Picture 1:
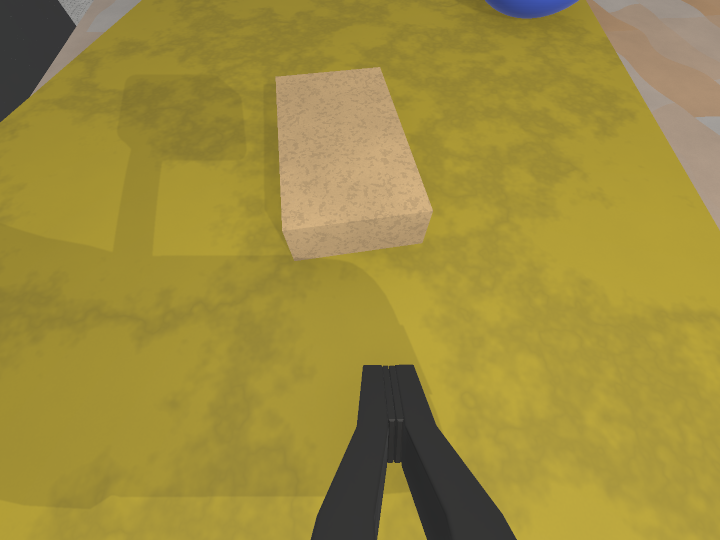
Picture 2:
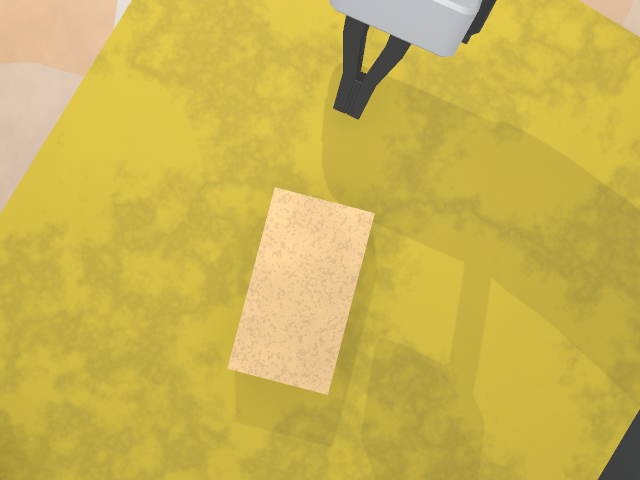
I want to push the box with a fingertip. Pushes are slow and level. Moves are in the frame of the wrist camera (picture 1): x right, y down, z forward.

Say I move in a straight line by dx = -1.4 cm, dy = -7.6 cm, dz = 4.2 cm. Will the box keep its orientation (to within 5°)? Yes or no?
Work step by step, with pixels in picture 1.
The push goes from [387, 384] to [353, 204].
In picture 1, it goes mostly up.
The center of mass is at [342, 152]. Projected to the push's height, it's at [342, 158].
The push's line passes through the center of mass.
Pushing up, through the center of mass, slides it with almost no turn.
Answer: Yes
